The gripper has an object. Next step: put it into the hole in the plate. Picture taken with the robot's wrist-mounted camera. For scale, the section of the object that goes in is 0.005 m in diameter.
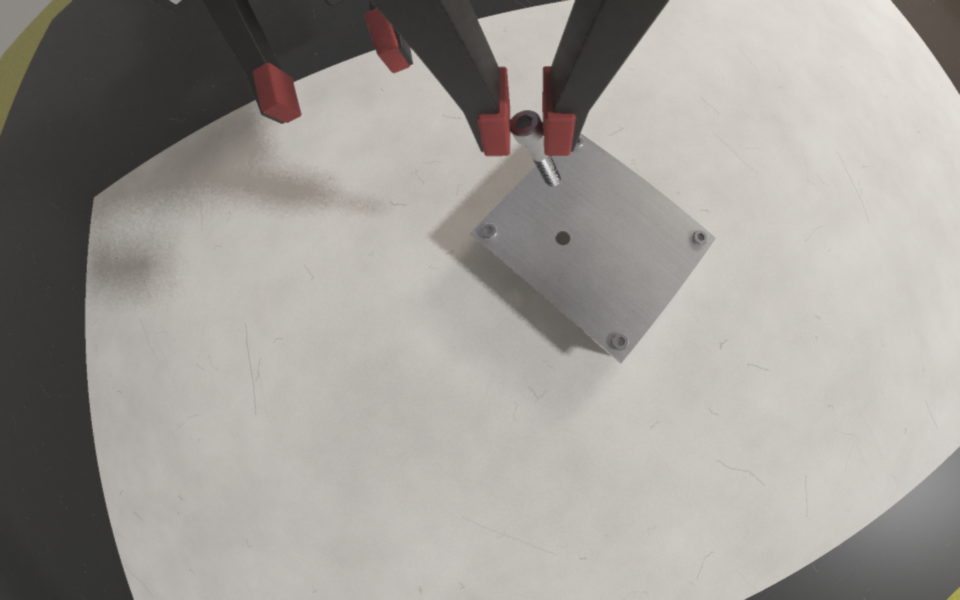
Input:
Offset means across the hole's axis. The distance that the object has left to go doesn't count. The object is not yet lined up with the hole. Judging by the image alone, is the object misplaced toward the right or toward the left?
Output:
Toward the left
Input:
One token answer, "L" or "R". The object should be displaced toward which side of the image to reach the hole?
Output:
R
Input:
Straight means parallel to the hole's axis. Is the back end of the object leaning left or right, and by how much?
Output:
Left, 15°
